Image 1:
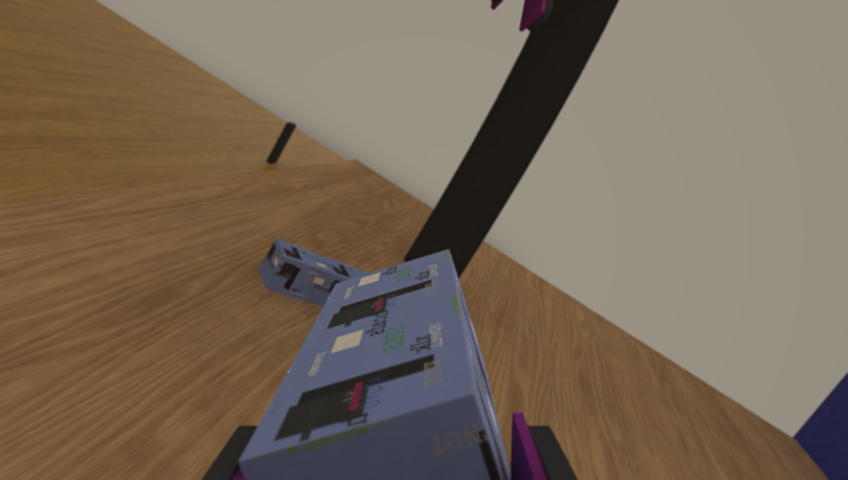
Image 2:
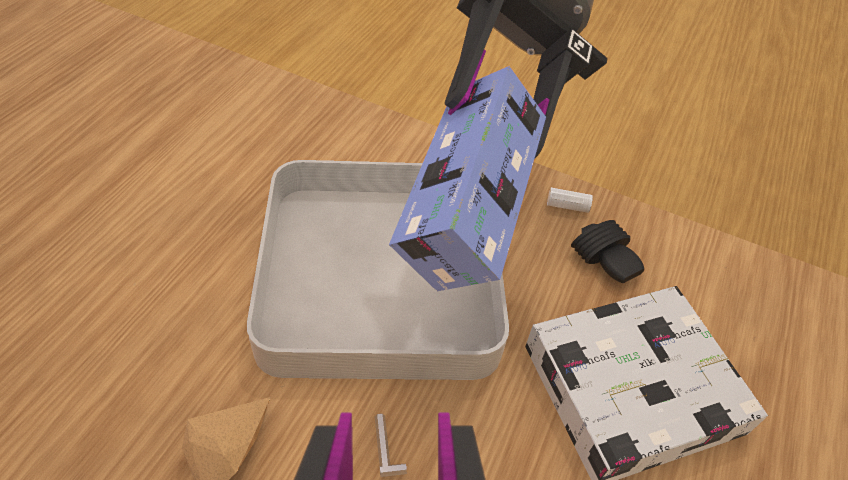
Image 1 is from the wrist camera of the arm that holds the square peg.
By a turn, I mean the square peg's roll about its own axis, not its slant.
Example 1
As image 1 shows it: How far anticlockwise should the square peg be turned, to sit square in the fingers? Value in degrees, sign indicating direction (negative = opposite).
-17

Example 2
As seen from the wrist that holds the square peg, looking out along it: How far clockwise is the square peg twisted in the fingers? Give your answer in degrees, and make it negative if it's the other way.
-17

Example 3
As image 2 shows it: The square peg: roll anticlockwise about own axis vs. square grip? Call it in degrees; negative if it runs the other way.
-17
